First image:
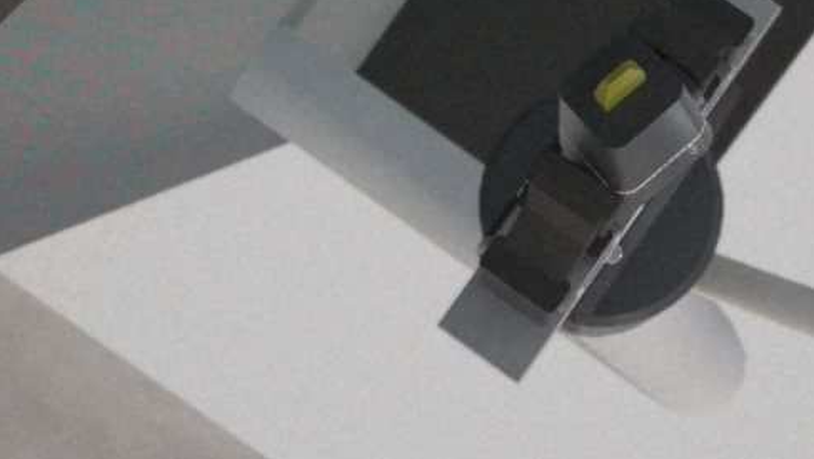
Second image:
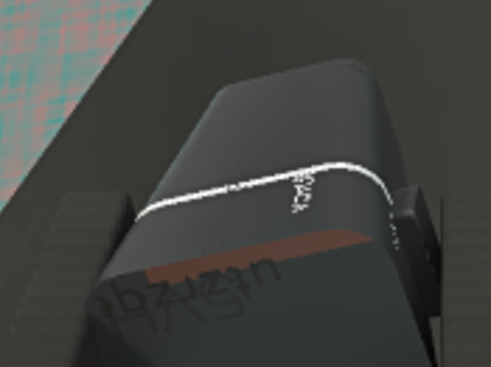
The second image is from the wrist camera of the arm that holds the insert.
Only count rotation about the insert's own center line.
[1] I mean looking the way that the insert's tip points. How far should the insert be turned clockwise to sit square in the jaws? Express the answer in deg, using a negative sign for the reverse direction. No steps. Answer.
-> 15
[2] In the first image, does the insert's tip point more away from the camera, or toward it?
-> toward
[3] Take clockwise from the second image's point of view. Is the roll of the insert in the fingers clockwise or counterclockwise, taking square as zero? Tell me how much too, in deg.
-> counterclockwise, 15°
